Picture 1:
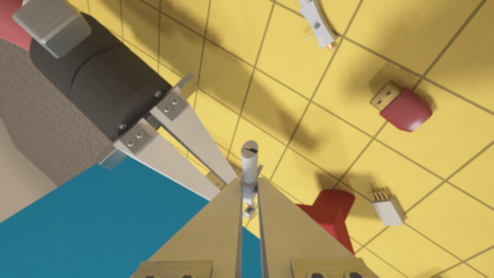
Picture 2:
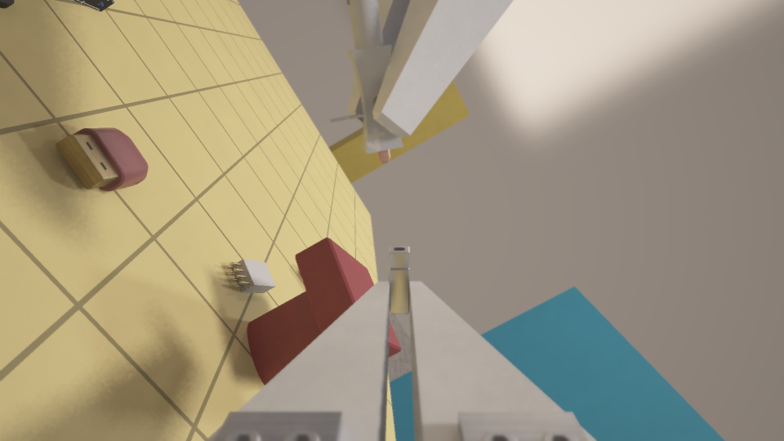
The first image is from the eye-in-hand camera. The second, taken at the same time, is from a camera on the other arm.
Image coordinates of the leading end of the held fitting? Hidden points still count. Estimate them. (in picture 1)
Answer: (250, 196)
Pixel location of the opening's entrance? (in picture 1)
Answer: (249, 209)
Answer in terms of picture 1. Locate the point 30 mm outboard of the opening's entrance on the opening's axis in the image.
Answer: (245, 201)
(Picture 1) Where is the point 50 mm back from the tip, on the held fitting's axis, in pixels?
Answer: (249, 161)
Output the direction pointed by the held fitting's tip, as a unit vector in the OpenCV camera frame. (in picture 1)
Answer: [0.02, 0.46, 0.89]
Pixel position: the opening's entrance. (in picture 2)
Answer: (399, 248)
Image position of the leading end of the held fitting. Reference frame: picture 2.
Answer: (384, 163)
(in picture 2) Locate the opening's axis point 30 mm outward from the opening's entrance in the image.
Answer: (398, 159)
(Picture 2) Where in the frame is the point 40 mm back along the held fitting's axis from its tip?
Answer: (365, 20)
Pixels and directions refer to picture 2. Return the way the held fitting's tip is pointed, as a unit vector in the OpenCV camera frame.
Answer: [0.12, 0.92, 0.38]
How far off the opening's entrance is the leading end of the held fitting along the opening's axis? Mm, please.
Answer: 29.1 mm
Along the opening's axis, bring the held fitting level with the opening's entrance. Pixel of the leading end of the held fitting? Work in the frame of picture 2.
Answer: (386, 249)
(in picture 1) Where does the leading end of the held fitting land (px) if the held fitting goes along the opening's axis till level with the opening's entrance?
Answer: (253, 204)
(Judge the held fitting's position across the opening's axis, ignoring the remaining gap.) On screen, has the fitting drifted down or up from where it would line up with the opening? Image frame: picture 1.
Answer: Up
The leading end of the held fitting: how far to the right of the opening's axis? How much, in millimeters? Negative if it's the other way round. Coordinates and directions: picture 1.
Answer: +2.7
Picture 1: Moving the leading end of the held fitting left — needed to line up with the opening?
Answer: yes
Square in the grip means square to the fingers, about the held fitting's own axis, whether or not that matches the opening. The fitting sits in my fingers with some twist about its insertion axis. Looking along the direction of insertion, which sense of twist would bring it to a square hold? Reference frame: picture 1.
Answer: Counterclockwise
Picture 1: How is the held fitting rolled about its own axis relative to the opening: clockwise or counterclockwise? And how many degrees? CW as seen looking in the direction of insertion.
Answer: Can't tell exactly from this view: somewhere between 2.0 deg counterclockwise and 31.0 deg counterclockwise. A closer look or another angle would help.
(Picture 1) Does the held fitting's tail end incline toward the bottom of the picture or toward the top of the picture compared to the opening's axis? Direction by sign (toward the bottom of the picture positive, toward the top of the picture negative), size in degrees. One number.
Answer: -5.2
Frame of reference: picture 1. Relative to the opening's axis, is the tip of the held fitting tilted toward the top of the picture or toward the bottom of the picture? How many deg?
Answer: down, 5.2 deg
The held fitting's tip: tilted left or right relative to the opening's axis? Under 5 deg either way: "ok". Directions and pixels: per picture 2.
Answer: right
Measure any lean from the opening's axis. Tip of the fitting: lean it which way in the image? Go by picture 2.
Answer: Left
